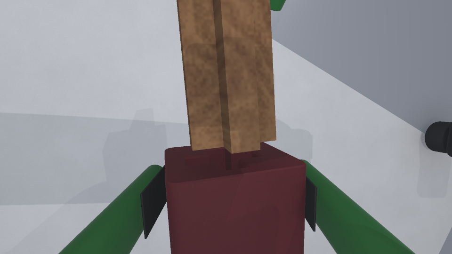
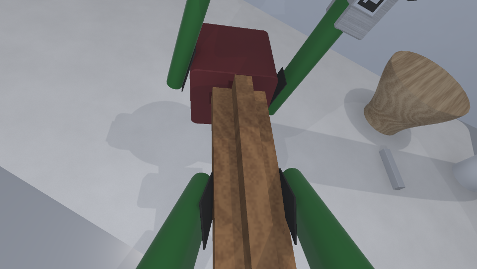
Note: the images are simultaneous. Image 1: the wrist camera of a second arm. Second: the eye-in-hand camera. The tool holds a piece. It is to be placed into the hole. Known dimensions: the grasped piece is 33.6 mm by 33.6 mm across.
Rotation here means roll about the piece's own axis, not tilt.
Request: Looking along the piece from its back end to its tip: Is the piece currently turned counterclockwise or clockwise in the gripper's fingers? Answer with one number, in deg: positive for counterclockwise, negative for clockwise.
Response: -13
